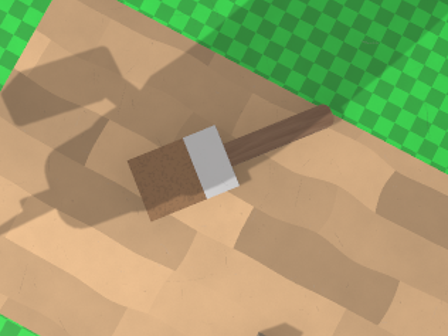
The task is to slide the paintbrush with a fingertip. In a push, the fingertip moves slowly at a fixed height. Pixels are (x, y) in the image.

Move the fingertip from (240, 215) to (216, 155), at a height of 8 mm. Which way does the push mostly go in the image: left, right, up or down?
up

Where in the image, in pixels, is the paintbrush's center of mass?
(218, 159)

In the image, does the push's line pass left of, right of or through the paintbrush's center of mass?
Through it

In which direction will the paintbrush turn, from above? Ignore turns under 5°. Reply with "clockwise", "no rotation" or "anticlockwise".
no rotation
